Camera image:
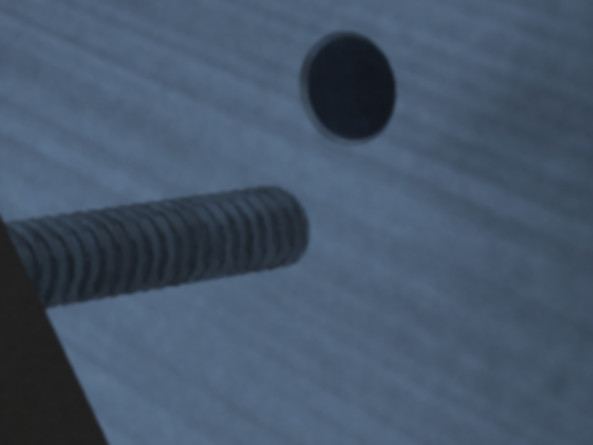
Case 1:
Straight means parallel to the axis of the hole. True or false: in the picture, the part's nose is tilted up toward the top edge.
True
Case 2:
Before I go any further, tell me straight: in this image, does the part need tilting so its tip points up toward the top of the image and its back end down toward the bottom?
No
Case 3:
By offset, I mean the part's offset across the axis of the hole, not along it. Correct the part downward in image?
No
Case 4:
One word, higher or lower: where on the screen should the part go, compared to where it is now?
higher
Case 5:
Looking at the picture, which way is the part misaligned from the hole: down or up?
Down
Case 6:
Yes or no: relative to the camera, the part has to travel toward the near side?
No
